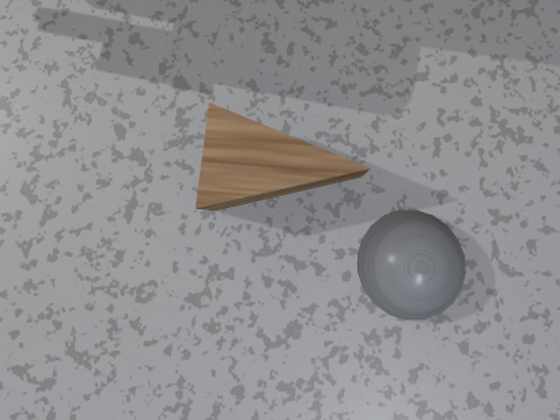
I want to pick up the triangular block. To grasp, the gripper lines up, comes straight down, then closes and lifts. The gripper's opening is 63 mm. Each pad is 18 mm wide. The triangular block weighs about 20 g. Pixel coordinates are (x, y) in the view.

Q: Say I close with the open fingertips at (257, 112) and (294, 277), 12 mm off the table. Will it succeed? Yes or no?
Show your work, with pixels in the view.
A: Way in: clear.
The fingers overlap it by 20 mm from their tips.
Width at the pads: 27 mm
Once gripped, the pads press on it about 20° from head-on.
Weight: about 20 g
Center of mass: (263, 164), 2 mm horizontally from the middle of where it's gripped
The pads can hold that.
Answer: Yes
